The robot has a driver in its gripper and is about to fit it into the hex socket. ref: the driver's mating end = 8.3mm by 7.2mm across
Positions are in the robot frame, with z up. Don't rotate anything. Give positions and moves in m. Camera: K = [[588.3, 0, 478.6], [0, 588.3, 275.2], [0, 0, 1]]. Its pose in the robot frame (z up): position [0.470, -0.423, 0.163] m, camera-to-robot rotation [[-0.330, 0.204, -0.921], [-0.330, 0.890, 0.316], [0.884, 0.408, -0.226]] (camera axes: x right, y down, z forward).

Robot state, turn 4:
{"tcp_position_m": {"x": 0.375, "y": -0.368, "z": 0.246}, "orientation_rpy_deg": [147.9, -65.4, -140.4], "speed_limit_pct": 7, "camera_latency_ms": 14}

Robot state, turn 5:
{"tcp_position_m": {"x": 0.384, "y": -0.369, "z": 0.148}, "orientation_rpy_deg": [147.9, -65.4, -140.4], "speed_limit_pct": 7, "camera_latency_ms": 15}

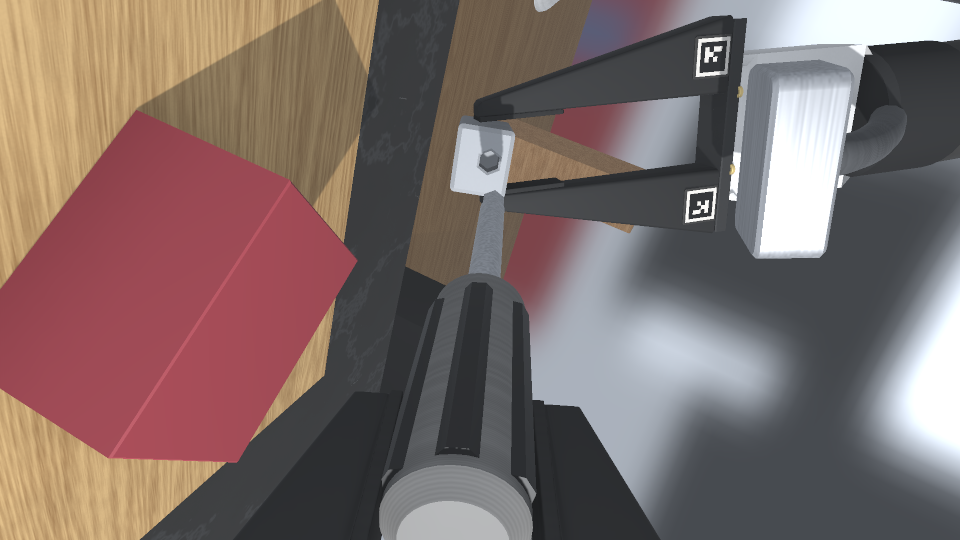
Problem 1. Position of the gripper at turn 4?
{"x": 0.375, "y": -0.368, "z": 0.246}
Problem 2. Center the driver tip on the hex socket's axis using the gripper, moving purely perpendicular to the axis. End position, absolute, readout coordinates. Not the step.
{"x": 0.386, "y": -0.378, "z": 0.144}
